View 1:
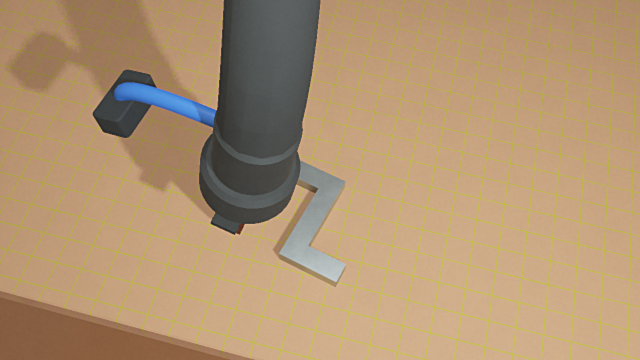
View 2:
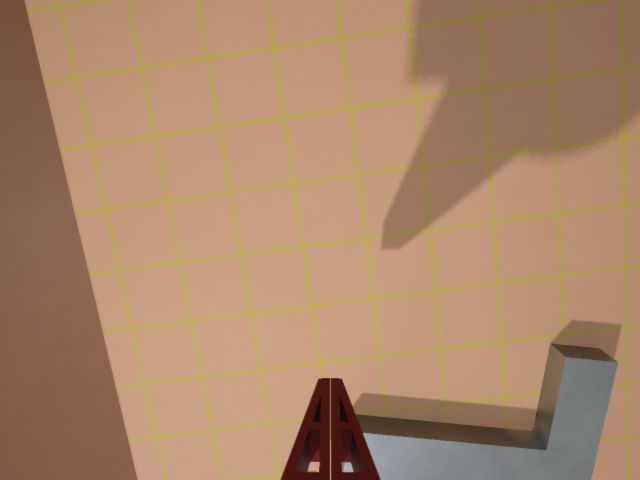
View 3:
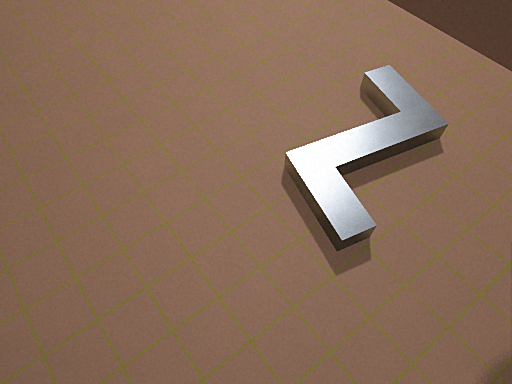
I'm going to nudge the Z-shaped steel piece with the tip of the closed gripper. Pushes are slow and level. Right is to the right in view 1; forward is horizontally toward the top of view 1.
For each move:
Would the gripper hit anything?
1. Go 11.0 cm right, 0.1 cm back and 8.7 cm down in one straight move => Yes
